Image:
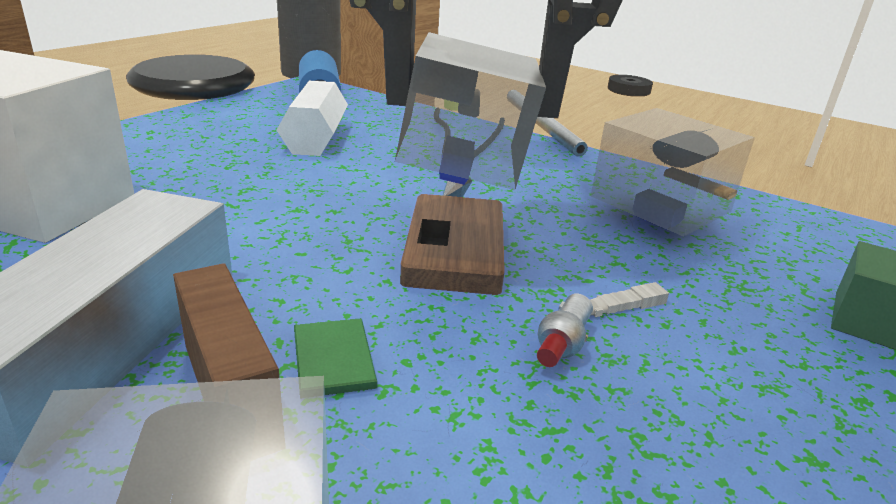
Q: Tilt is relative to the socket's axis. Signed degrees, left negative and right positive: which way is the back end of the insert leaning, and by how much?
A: +9°
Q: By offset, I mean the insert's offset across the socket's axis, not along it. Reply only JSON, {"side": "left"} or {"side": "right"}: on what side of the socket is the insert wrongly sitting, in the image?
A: {"side": "right"}
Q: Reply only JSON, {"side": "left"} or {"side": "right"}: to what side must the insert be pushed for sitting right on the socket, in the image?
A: {"side": "left"}
